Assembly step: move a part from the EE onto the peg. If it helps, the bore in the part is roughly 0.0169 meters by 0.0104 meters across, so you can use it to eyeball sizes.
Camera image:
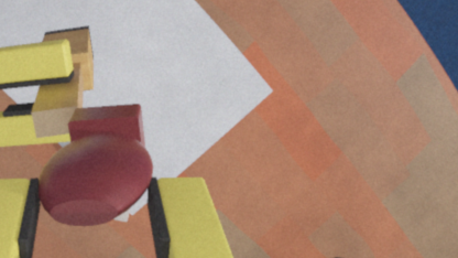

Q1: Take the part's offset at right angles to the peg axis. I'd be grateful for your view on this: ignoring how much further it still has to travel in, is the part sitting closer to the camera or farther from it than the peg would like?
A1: farther

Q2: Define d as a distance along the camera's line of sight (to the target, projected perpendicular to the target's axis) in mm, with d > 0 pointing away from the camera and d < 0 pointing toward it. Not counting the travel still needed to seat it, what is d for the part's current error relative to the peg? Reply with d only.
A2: 1

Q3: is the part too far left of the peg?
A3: no

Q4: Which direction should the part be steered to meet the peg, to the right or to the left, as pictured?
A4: It should be steered to the left.

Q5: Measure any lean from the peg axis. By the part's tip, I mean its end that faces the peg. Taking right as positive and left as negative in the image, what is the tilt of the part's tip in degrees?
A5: 9°

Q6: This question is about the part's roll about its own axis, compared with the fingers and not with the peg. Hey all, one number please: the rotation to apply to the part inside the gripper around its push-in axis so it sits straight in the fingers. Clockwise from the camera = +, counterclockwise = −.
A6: 7°
